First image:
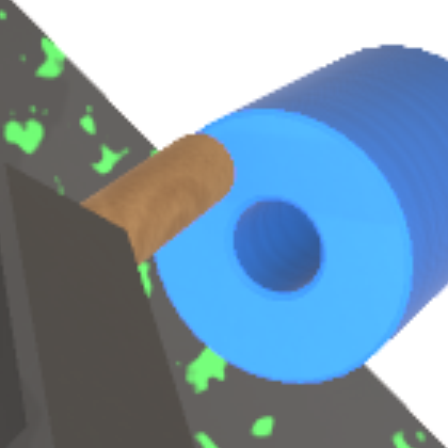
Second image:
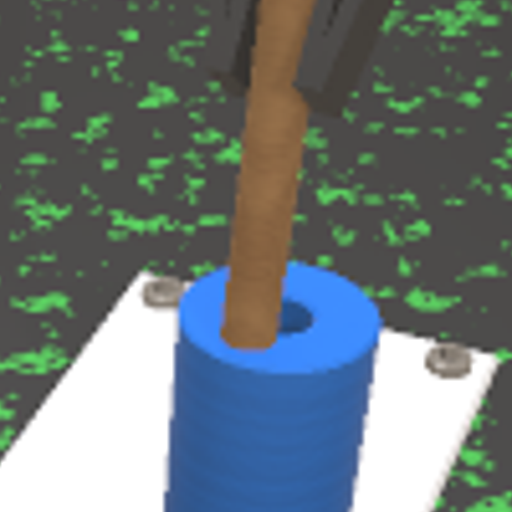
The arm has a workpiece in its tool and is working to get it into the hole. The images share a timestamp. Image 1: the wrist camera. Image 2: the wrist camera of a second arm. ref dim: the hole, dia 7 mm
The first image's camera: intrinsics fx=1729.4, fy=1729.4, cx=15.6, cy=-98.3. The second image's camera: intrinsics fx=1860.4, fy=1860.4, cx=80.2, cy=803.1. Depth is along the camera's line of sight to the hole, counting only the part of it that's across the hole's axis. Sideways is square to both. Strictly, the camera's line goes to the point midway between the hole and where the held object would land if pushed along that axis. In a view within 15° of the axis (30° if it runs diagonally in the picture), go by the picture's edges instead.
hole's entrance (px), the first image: [274, 247]
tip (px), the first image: [200, 168]
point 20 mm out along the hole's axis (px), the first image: [154, 331]
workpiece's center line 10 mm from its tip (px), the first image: [145, 208]
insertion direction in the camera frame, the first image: [0.51, -0.09, 0.86]
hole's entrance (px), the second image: [279, 312]
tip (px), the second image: [248, 337]
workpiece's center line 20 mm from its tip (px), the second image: [274, 138]
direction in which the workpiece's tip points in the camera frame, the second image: [-0.06, 0.72, 0.69]
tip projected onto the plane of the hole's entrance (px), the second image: [246, 349]
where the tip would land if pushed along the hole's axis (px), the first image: [208, 164]
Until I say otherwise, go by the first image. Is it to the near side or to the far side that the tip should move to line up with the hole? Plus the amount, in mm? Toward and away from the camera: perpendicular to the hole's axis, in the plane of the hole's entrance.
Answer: 1.0 mm to the near side
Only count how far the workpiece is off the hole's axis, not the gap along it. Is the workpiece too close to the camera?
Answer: No.
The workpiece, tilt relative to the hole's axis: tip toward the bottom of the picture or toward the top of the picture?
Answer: up
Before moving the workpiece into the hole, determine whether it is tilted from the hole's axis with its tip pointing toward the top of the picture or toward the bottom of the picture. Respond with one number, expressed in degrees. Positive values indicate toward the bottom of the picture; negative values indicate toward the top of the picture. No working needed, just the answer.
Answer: -4
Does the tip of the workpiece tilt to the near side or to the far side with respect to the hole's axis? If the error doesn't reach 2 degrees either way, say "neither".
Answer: neither
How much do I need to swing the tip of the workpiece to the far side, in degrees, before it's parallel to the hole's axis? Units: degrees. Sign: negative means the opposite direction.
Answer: 0
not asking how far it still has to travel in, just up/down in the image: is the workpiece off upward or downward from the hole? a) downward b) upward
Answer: b
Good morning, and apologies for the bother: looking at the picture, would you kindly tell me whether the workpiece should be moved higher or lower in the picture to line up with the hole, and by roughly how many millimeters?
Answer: Lower, by 7.7 mm
